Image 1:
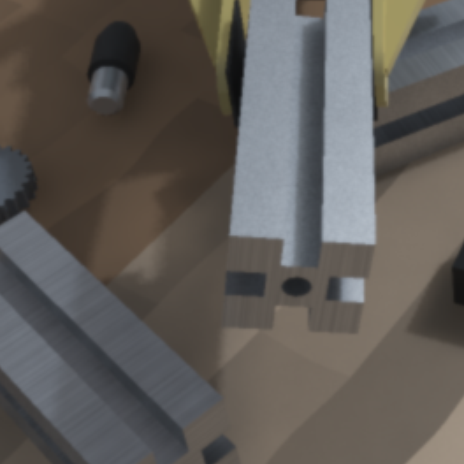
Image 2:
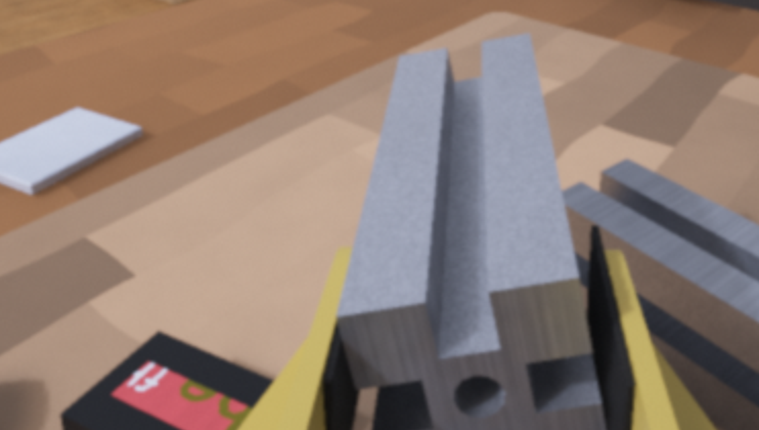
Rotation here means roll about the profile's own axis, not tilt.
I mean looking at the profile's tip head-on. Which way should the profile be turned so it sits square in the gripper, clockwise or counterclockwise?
Counterclockwise
